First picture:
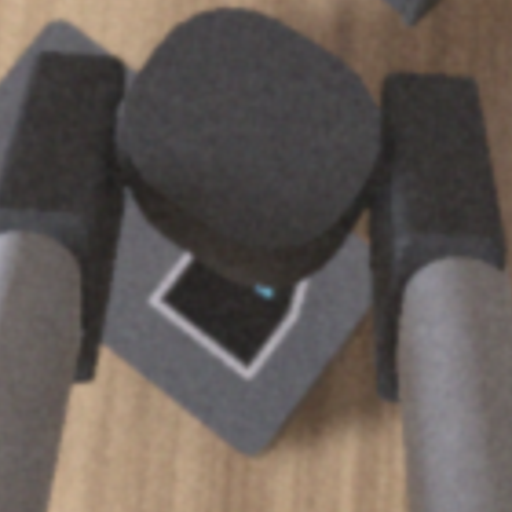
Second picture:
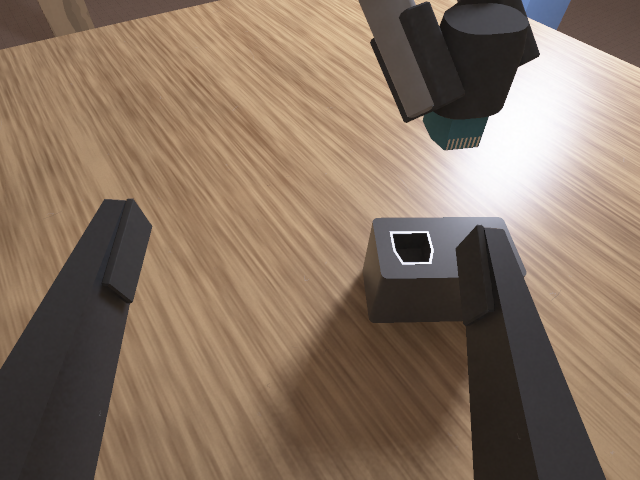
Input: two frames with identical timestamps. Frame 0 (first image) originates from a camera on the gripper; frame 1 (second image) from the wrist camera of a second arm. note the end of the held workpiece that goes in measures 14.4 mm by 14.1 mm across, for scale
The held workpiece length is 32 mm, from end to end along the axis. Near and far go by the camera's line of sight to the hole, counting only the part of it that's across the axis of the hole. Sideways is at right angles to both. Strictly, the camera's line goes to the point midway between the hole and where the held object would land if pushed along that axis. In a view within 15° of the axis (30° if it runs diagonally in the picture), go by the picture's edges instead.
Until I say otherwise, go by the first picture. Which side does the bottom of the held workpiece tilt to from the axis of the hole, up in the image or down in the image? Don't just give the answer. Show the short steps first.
Bottom at (247, 191)
30 mm back along its center line: (250, 131)
If it were straight, that would be at (232, 116)
The difference has a component of 14.5 px down in the image
At about 13.03 px/mm, that's 14.5 / 13.03 = 1.1 mm
Its rear end leans asin(1.1 / 30) = 2° that way, so its bottom points up in the image
Final answer: up

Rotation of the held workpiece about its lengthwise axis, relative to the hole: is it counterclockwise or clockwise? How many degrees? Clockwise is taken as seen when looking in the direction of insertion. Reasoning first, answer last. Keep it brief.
Across its bottom, its midline runs from (184, 151) to (310, 232)
Matched to the hole, that would run from (188, 146) to (307, 237)
So it's rolled about 4° counterclockwise
Final answer: counterclockwise, 4 degrees

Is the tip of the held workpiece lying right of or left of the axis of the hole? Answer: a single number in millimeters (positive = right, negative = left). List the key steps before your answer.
Bottom at (247, 191), hole at (238, 288)
Gap along the axis ≈ 59.3 mm
Pushed straight in, it lands at (264, 275)
Its miss has a component of 26.8 px right
Scale that way ≈ 7.56 px/mm
Offset = 26.8 / 7.56 = 3.5 mm
Final answer: 3.5

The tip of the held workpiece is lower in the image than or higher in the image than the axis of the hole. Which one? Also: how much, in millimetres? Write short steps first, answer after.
Bottom at (247, 191), hole at (238, 288)
Gap along the axis ≈ 59.3 mm
Pushed straight in, it lands at (264, 275)
Its miss has a component of 13.1 px up in the image
Scale that way ≈ 7.57 px/mm
Offset = 13.1 / 7.57 = 1.7 mm
Final answer: higher, 1.7 mm

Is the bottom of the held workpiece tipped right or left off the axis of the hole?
left

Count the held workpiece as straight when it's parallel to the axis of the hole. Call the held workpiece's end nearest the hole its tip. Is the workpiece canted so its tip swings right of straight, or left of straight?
Left
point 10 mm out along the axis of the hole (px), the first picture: (234, 278)
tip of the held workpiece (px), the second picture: (452, 133)
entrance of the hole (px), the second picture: (412, 247)
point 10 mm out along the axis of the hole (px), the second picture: (418, 232)
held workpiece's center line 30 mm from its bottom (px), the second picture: (482, 27)
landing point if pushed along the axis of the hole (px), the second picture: (410, 254)
